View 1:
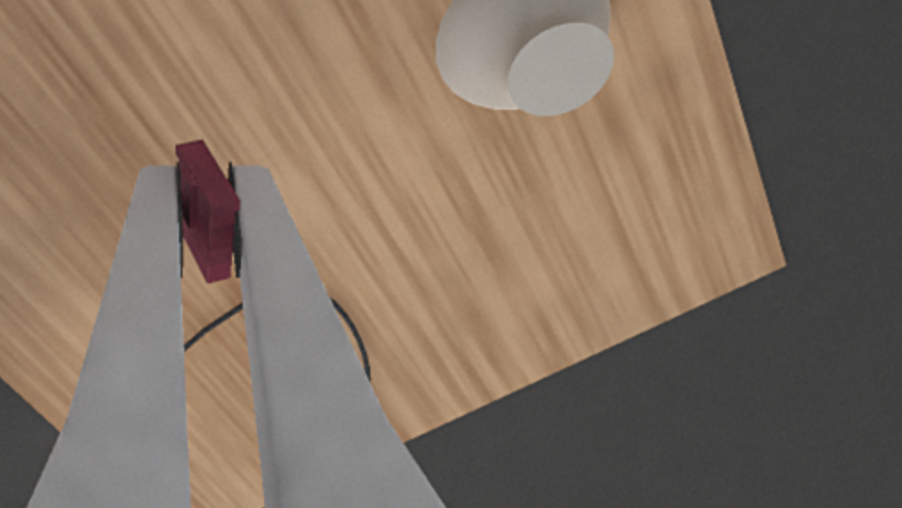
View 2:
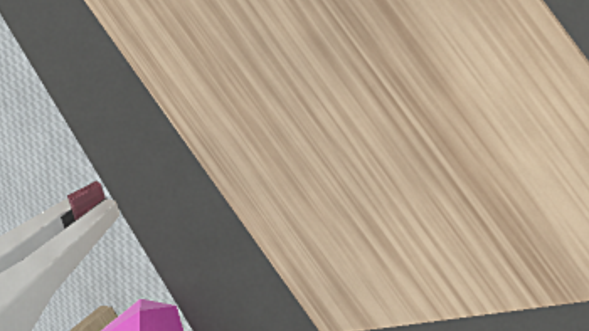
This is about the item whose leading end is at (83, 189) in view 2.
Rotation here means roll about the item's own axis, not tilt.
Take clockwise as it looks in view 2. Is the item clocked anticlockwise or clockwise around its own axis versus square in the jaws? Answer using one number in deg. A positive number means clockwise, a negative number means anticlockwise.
+18
